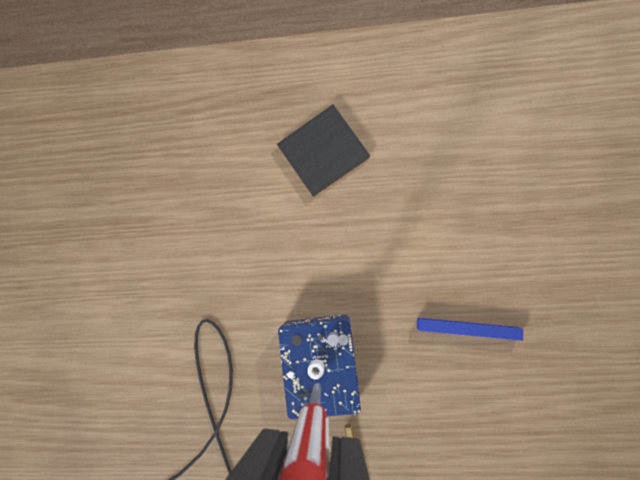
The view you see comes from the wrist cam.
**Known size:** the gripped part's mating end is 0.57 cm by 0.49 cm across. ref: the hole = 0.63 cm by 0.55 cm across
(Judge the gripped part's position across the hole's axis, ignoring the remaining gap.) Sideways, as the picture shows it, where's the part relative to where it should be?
Too far right
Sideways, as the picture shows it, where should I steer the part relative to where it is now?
Further left
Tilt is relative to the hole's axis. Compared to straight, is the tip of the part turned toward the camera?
No
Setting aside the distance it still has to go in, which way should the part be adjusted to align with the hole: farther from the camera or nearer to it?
Nearer
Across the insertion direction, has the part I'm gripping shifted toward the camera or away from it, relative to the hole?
It has shifted away from the camera.
